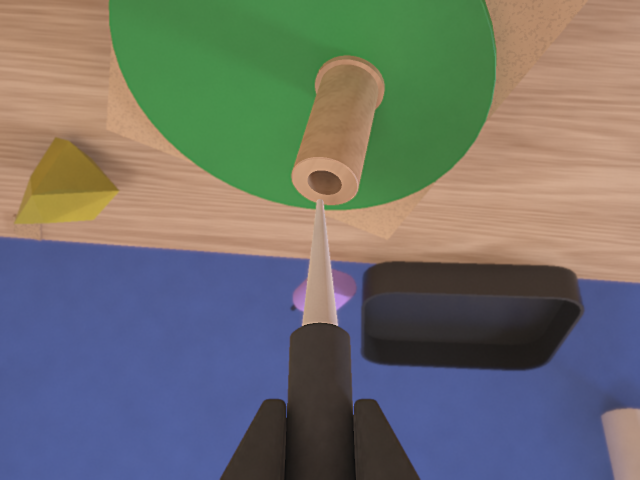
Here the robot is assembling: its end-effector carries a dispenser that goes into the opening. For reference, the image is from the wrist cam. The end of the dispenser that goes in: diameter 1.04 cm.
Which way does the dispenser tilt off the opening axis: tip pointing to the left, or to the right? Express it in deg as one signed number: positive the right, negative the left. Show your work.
Tip at (319, 201)
50 mm back along its center line: (319, 341)
If it were straight, that would be at (284, 337)
The difference has a component of 35.7 px to the right
At about 3.7 px/mm, that's 35.7 / 3.7 = 9.6 mm
Its rear end leans asin(9.6 / 50) = 11° that way, so its tip points to the left
Final answer: -11
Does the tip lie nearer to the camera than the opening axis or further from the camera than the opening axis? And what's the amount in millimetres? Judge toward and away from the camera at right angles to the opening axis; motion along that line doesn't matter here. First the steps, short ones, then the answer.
Tip at (319, 201), opening at (324, 182)
Gap along the axis ≈ 6.9 mm
Pushed straight in, it lands at (324, 185)
Its miss has a component of 2.9 px further from the camera
Scale that way ≈ 2.04 px/mm
Offset = 2.9 / 2.04 = 1.4 mm
Final answer: 1.4 mm further
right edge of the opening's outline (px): (341, 187)
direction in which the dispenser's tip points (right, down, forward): [0.00, -0.80, 0.60]
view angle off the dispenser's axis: 49°
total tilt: 11°
